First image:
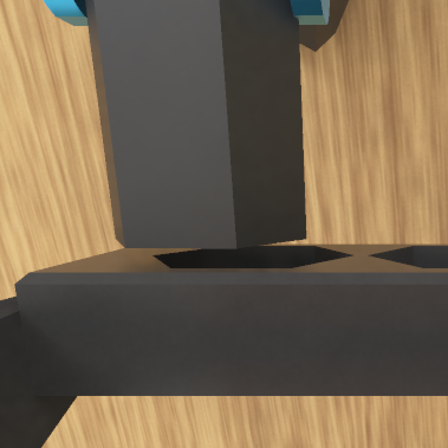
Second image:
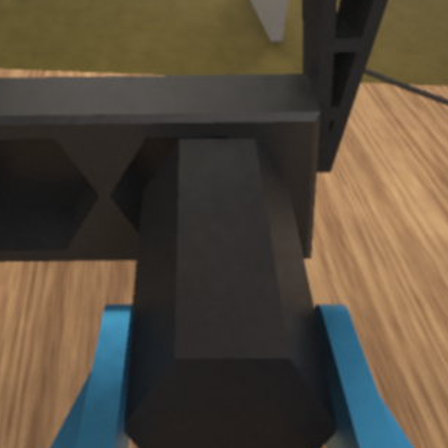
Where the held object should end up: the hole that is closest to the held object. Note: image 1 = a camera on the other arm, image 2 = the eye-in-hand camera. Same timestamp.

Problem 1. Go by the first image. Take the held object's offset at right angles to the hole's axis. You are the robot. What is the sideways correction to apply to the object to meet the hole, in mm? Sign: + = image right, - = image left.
+7 mm
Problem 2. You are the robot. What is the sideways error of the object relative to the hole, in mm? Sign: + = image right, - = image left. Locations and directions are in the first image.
-7 mm
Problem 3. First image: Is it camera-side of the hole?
Yes.
